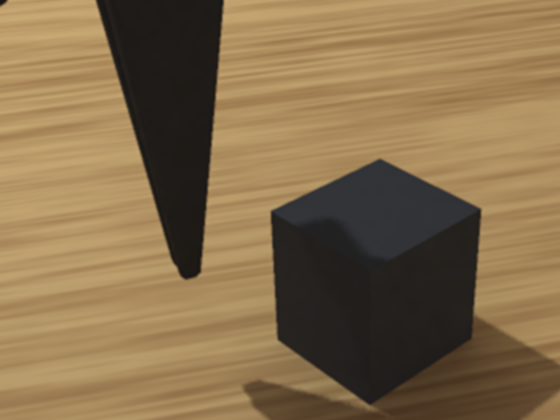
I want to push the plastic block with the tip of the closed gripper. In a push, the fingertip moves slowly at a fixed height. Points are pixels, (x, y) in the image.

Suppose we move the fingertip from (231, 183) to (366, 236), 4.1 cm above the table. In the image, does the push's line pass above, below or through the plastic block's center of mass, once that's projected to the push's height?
Through it

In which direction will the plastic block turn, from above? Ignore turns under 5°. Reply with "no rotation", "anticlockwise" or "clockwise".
no rotation
